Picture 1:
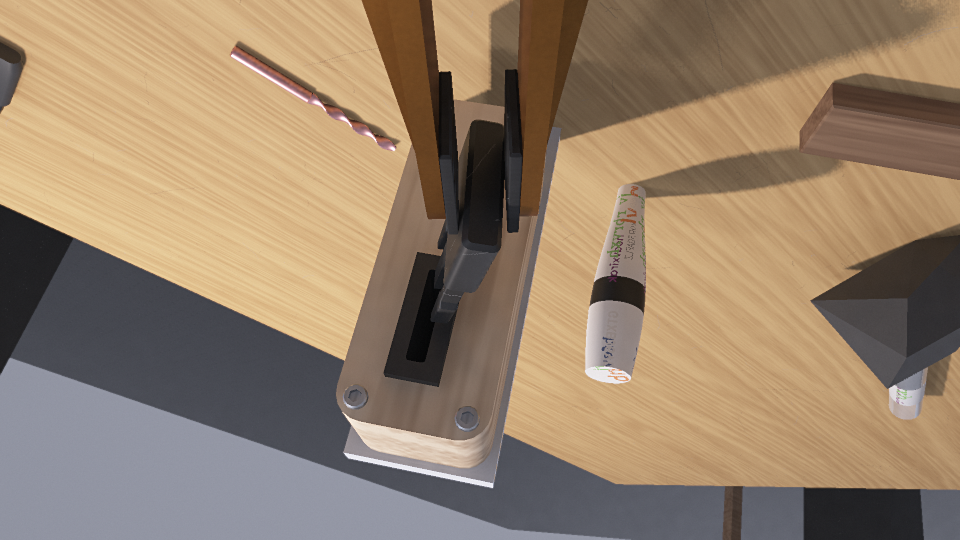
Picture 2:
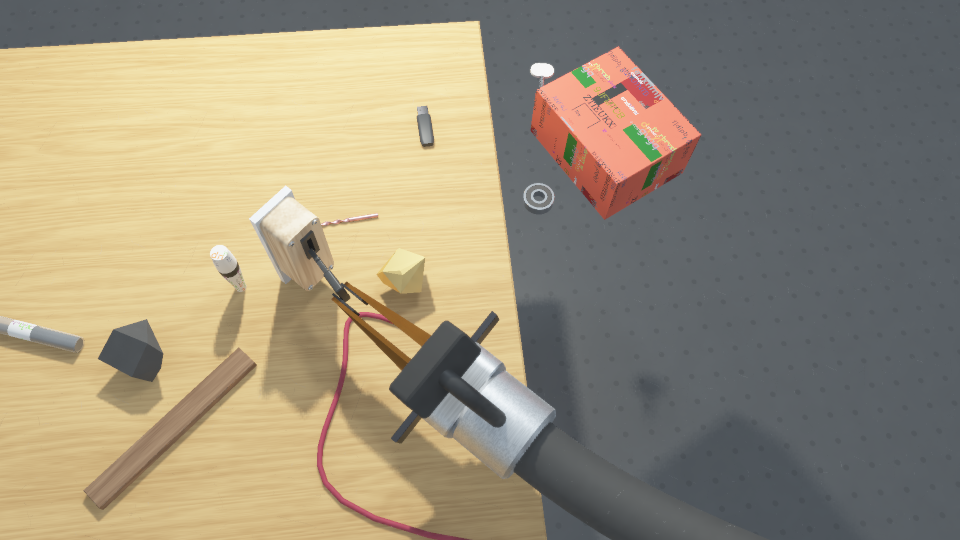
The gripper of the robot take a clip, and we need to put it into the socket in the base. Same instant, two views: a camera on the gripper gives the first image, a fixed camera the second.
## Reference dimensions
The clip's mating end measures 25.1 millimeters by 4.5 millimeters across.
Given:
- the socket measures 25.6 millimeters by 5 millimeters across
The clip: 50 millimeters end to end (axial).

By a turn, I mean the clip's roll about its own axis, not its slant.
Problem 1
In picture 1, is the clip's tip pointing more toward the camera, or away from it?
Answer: Away
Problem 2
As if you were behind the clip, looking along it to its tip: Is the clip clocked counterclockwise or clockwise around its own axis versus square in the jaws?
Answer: Clockwise
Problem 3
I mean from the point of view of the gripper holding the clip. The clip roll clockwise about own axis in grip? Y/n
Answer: Yes
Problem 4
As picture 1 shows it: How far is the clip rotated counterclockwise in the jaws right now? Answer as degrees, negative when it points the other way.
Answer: -4.9
